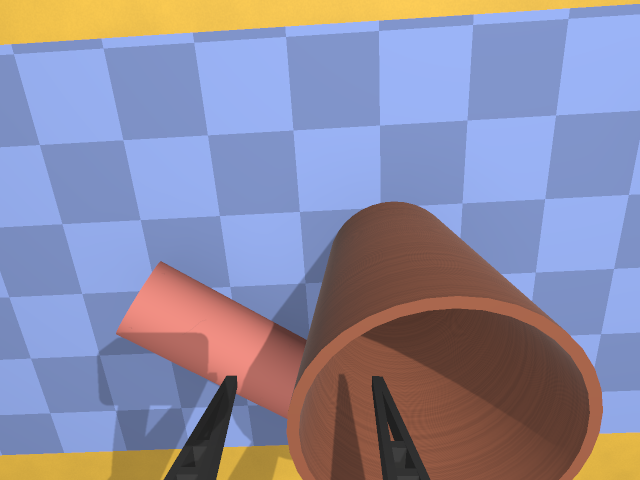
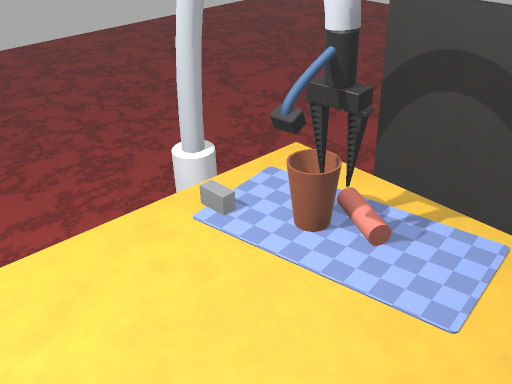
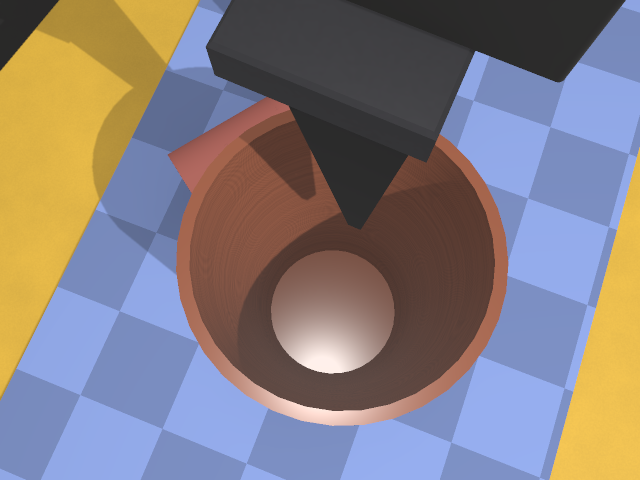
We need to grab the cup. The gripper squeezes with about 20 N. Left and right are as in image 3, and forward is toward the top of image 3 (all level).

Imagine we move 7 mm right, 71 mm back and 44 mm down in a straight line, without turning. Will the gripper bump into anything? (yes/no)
yes
